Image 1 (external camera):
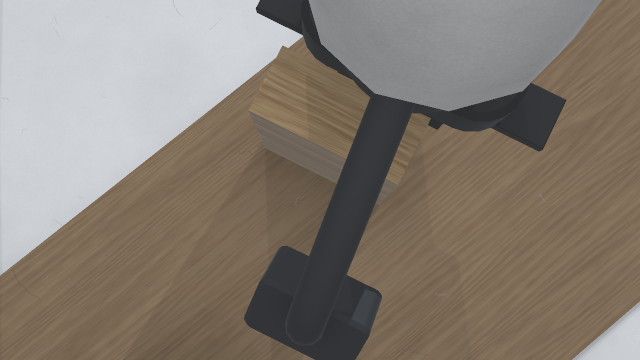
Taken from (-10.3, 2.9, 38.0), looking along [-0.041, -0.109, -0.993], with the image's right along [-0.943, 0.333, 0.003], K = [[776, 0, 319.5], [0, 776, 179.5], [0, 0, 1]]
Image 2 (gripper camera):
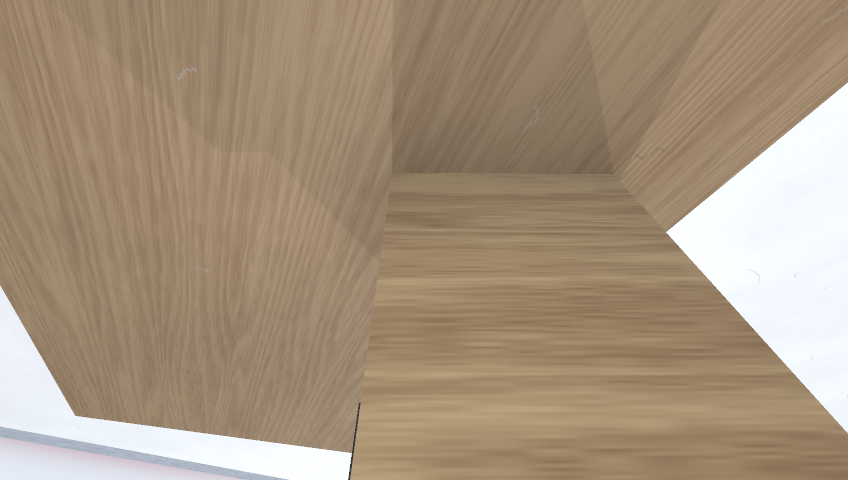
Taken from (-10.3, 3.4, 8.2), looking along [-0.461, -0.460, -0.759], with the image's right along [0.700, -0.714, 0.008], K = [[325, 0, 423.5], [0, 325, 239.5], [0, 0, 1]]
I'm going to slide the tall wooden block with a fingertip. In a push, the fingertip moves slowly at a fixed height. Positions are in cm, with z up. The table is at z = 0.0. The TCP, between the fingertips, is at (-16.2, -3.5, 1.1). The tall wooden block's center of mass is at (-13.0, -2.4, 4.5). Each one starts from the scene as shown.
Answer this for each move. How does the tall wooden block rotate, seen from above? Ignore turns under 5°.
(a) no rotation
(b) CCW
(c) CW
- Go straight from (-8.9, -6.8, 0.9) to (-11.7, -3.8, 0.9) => a
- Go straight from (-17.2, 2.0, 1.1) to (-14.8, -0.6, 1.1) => a
